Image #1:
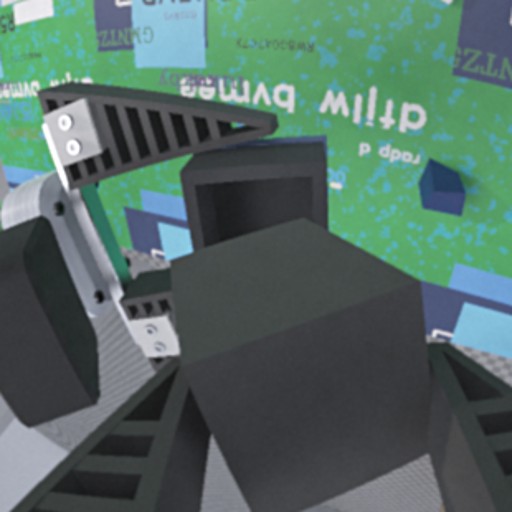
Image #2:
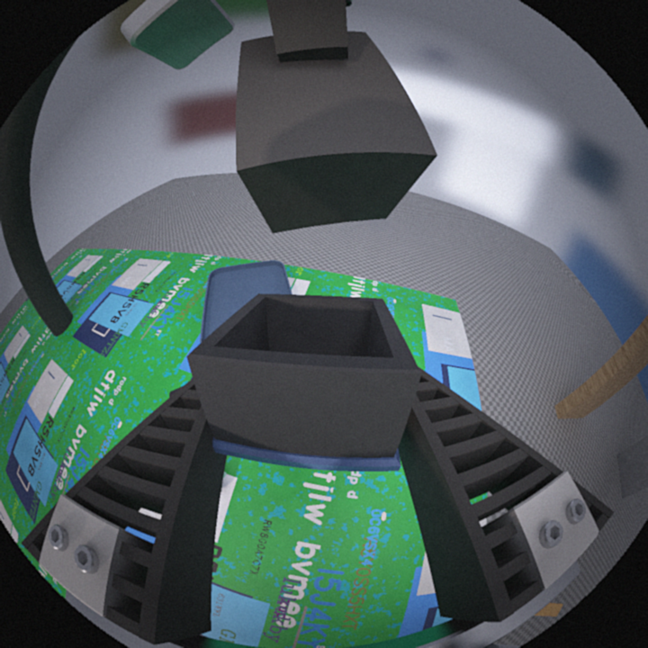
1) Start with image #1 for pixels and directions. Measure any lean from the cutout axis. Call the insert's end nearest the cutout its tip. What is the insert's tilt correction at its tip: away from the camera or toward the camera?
The tip needs 16° toward the camera.
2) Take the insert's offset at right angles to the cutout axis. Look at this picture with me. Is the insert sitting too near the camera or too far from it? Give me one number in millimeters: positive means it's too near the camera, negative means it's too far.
-4 mm
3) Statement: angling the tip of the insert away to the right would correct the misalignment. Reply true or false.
true
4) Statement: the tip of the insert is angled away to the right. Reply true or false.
false
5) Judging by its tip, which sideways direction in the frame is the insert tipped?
Left
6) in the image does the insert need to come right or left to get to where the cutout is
left
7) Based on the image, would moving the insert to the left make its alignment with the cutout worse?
No
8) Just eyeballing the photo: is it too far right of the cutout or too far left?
It's too far right.
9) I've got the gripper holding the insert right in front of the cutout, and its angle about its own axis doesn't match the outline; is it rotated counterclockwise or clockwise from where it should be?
It's rotated 8° counterclockwise from where it should be.
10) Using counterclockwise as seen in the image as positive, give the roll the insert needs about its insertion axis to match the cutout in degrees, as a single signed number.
-8
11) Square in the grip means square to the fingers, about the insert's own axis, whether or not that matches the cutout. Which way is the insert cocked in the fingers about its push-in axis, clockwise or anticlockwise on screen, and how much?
anticlockwise, 10°
